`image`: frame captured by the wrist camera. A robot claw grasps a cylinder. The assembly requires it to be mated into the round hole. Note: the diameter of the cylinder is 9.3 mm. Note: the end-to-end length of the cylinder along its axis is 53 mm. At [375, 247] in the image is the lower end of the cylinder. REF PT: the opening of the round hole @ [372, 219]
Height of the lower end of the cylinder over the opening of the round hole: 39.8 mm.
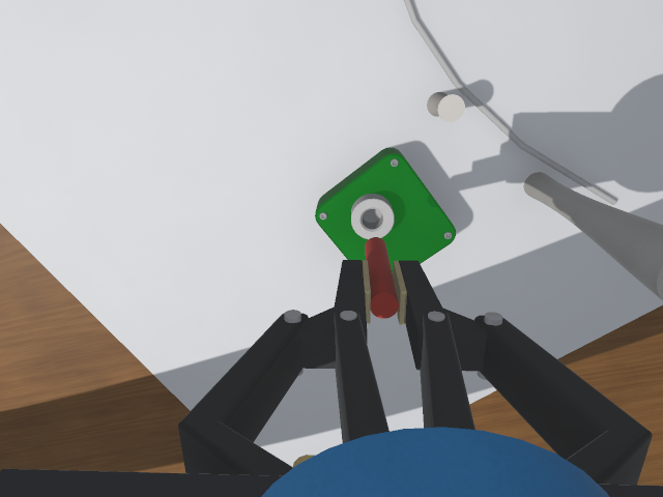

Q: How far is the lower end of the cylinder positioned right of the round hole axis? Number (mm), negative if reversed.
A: -0.8
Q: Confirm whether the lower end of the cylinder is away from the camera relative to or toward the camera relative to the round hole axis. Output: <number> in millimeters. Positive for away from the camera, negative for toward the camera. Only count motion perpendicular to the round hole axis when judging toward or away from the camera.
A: -0.2
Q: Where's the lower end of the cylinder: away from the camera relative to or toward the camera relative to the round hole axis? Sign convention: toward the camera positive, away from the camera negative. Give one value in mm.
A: 0.2
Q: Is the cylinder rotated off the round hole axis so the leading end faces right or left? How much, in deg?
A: Right, 0.2°
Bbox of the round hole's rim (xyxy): [361, 209, 383, 229]
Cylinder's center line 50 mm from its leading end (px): [383, 301]
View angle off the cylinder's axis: 21.1°
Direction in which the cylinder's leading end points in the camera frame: [0.04, -0.36, 0.93]
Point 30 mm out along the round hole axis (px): [376, 239]
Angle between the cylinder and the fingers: 0.2°
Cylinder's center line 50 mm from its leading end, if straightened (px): [384, 301]
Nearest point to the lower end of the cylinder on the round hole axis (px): [377, 247]
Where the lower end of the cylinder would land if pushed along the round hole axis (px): [371, 219]
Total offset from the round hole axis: 0.8 mm
